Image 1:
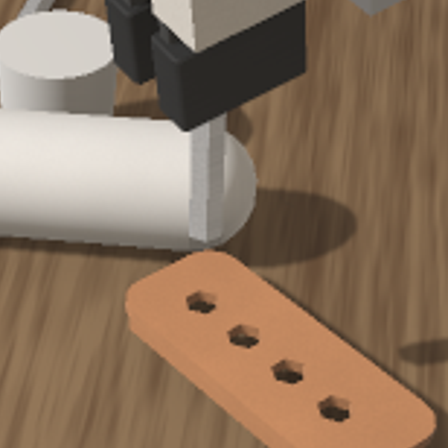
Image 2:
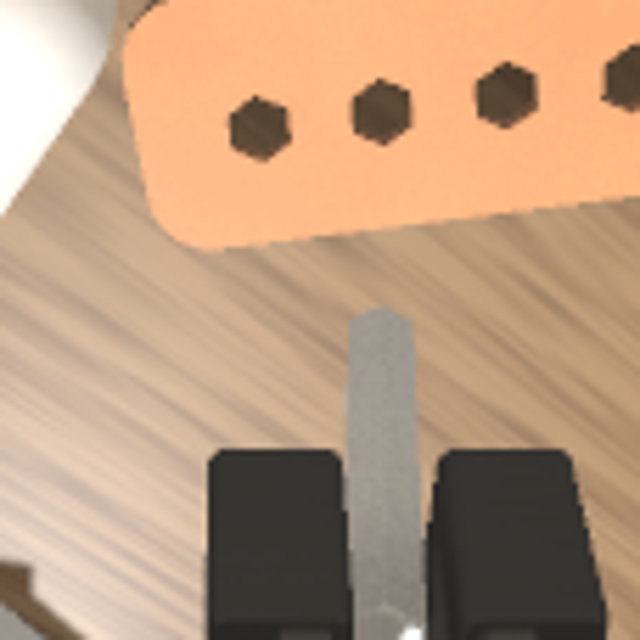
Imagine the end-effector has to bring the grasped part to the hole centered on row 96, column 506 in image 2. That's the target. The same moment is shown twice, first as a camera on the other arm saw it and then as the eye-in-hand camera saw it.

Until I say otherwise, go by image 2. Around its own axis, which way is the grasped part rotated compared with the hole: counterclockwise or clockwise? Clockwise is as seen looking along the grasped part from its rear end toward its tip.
Clockwise

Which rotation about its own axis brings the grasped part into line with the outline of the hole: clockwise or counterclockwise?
Counterclockwise

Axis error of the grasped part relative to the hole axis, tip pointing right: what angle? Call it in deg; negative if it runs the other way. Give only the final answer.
+3

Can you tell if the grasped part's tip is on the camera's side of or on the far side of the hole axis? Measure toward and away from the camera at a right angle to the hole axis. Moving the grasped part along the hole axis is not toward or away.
Far side
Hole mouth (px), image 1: [289, 371]
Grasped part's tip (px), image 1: [205, 232]
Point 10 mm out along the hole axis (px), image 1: [294, 334]
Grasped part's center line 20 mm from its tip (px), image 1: [207, 143]
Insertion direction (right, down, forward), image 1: [0.03, 0.69, 0.73]
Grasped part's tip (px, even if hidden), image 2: [380, 335]
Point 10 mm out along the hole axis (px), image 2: [519, 129]
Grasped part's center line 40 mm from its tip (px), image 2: [381, 601]
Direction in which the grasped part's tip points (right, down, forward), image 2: [0.08, -0.60, 0.79]
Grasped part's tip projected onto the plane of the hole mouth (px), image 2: [365, 207]
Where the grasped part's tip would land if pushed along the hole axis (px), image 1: [196, 350]
